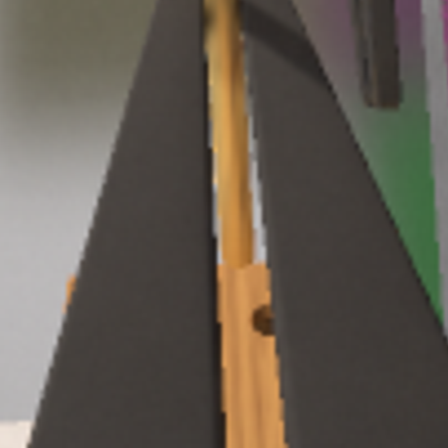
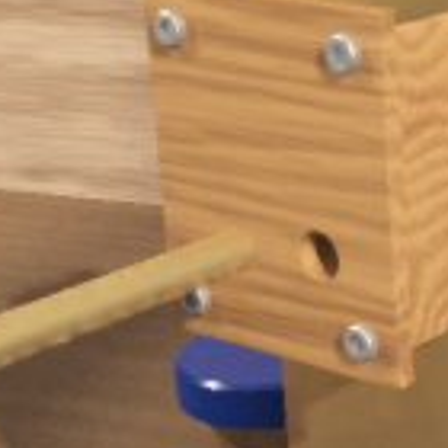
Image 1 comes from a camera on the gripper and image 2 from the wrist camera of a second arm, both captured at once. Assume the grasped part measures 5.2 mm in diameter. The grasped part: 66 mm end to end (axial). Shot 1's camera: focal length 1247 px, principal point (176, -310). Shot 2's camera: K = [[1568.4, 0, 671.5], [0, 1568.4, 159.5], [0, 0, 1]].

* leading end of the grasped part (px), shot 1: (238, 255)
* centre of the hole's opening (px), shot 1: (273, 319)
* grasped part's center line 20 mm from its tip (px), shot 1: (231, 141)
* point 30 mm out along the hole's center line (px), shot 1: (262, 152)
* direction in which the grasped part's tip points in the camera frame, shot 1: [0.07, 0.96, 0.28]
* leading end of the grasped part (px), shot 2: (241, 248)
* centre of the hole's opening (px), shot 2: (319, 256)
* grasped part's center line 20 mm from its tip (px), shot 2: (105, 300)
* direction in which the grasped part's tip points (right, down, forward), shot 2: [0.53, -0.24, 0.81]
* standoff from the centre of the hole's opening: 12 mm
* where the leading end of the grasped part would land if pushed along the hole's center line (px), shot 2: (314, 221)
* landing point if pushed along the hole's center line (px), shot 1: (243, 323)
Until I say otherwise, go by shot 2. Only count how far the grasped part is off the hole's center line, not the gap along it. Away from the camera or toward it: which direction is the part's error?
Toward the camera.
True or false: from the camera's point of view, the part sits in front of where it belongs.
True
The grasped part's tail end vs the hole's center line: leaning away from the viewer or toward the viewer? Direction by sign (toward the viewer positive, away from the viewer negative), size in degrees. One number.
0
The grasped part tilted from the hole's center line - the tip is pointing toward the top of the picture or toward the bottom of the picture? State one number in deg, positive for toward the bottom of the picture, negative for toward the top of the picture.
0
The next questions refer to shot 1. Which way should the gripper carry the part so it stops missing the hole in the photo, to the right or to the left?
It should carry it to the right.
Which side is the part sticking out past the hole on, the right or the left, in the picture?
left
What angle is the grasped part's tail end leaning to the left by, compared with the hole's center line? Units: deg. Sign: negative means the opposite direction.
0
